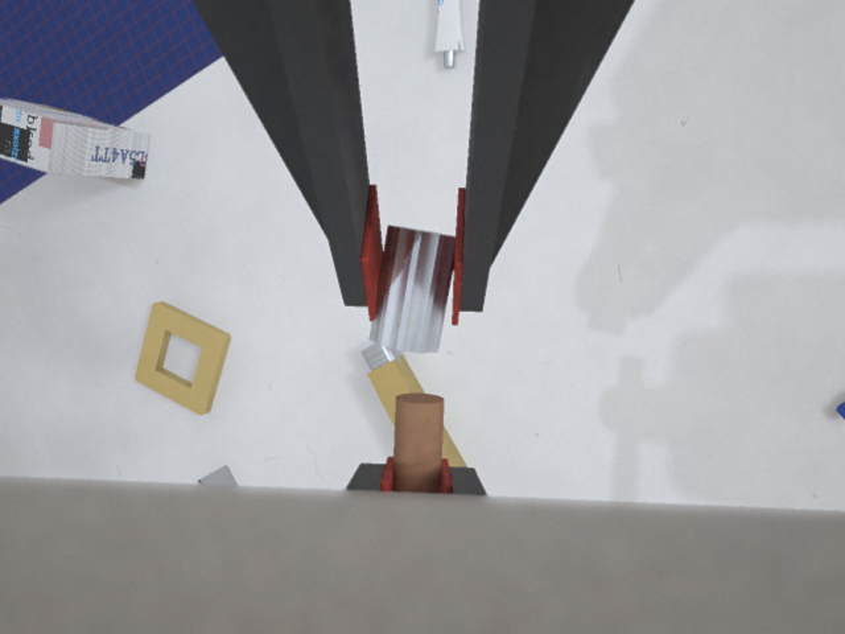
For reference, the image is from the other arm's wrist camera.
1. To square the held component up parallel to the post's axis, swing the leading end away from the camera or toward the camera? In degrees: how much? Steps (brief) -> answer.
If it were straight, the held component would be seen about 82° from end-on
It's seen about 79° from end-on
Its back end leans 82 - 79 = 3° toward the camera, so its leading end points away from the camera
So: Toward, 3°
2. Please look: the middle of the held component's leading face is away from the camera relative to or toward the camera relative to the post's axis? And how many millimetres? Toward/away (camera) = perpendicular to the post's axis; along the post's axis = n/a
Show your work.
Leading end at (404,344), post at (420,398)
Gap along the axis ≈ 7.7 mm
Pushed straight on, it lands at (402,381)
Its miss has a component of 16.2 px away from the camera
Scale that way ≈ 1.05 px/mm
Offset = 16.2 / 1.05 = 15.4 mm
So: Away, 15.4 mm
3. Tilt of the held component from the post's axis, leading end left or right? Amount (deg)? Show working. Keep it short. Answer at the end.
Leading end at (404,344)
20 mm back along its center line: (420,247)
If it were straight, that would be at (408,246)
The difference has a component of 12.8 px right
At about 4.96 px/mm, that's 12.8 / 4.96 = 2.6 mm
Its back end leans asin(2.6 / 20) = 7° that way, so its leading end points left
So: Left, 7°
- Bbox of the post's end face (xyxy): [395, 393, 444, 403]
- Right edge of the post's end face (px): (444,399)
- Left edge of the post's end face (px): (395,397)
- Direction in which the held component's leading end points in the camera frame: [-0.17, 0.97, 0.15]
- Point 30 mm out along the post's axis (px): (426,233)
